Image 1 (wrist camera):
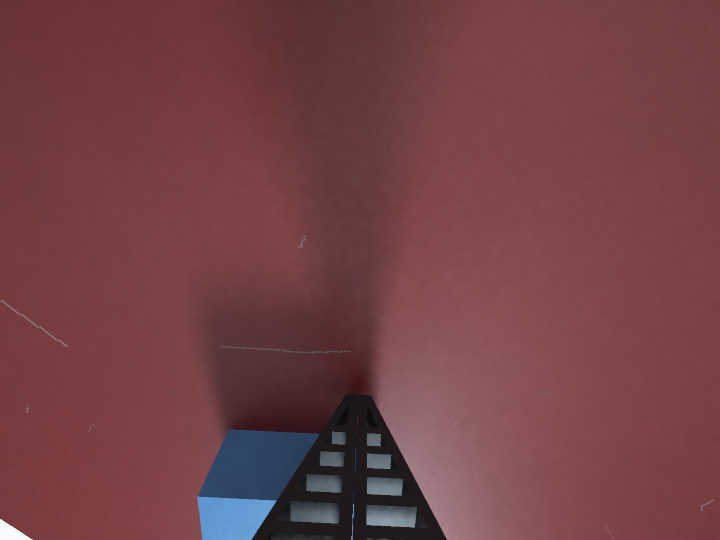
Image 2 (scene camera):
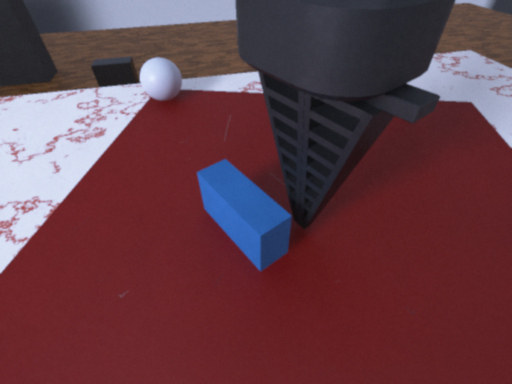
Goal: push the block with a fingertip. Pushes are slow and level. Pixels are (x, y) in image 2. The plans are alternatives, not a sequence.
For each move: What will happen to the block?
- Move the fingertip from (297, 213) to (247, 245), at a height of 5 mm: It slides, and turns clockwise by about 30° (seen from above).
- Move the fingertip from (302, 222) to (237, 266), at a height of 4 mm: It slides, and turns clockwise by about 50° (seen from above).
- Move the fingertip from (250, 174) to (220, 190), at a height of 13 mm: It slides, and turns counterclockwise by about 20° (seen from above).
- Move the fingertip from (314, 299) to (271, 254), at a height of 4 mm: It slides along with almost no turn.
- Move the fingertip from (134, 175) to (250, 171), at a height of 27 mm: It slides, and turns clockwise by about 35° (seen from above).
